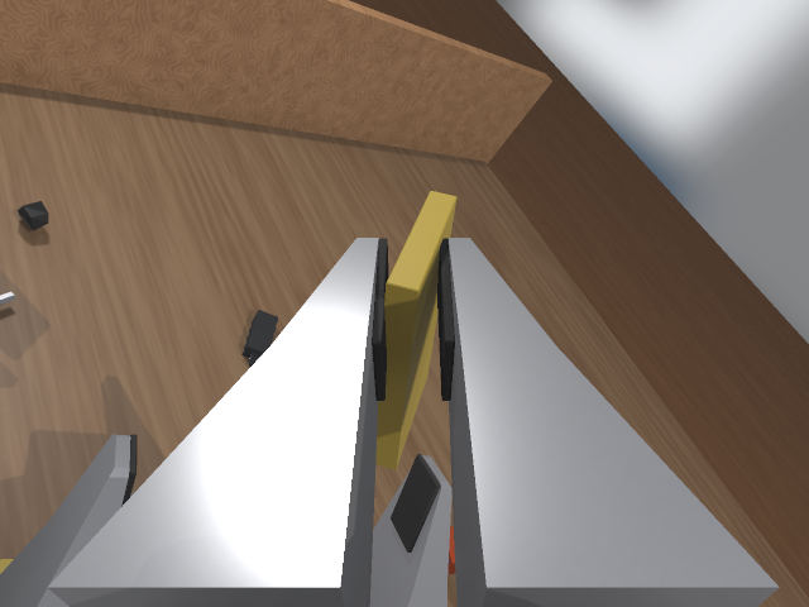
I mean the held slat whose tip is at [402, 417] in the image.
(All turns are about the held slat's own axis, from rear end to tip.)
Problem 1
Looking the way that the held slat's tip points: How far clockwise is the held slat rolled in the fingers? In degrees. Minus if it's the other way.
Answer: 16
